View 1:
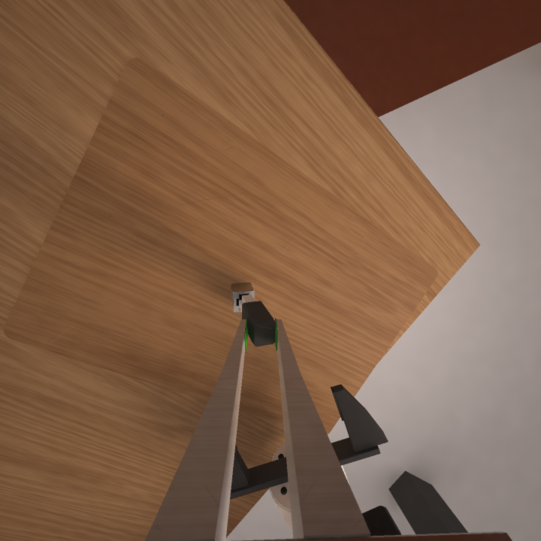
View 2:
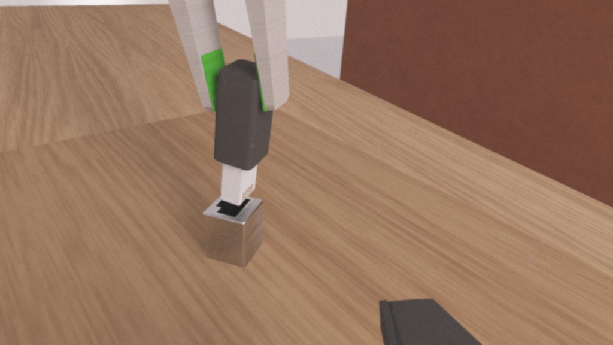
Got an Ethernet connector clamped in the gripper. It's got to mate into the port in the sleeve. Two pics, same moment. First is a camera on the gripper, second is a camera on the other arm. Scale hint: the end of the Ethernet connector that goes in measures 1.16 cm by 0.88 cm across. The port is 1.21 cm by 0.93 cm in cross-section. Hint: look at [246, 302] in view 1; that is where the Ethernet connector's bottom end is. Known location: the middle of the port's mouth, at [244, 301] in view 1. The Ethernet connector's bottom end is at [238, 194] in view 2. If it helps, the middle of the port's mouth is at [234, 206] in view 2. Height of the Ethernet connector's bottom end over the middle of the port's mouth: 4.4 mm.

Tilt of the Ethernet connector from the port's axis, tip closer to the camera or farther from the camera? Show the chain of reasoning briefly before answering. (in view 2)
Tip at [238, 194]
30 mm back along its center line: [245, 114]
If it were straight, that would be at [236, 111]
The difference has a component of 2.5 px closer to the camera
At about 1.16 px/mm, that's 2.5 / 1.16 = 2.2 mm
Its back end leans asin(2.2 / 30) = 4° that way, so its tip points farther from the camera
So: Farther
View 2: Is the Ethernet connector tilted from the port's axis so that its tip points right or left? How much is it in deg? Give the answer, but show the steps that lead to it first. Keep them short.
Tip at [238, 194]
30 mm back along its center line: [245, 114]
If it were straight, that would be at [236, 111]
The difference has a component of 7.9 px right
At about 3.3 px/mm, that's 7.9 / 3.3 = 2.4 mm
Its back end leans asin(2.4 / 30) = 5° that way, so its tip points left
So: Left, 5°
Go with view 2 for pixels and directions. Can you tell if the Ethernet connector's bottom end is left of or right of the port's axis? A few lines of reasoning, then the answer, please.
Tip at [238, 194], port at [234, 206]
Gap along the axis ≈ 4.4 mm
Pushed straight in, it lands at [238, 205]
Its miss has a component of 4.5 px right
Scale that way ≈ 2.94 px/mm
Offset = 4.5 / 2.94 = 1.5 mm
So: Right
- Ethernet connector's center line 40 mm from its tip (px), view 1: [262, 330]
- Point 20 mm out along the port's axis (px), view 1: [247, 313]
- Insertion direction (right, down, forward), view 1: [-0.22, -0.27, 0.94]
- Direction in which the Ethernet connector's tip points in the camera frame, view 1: [-0.32, -0.28, 0.90]
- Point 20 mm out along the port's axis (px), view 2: [232, 153]
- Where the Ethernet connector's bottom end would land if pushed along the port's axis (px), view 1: [245, 300]
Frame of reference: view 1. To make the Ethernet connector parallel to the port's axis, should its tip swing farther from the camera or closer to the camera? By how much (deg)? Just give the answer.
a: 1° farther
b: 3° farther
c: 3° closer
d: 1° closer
b
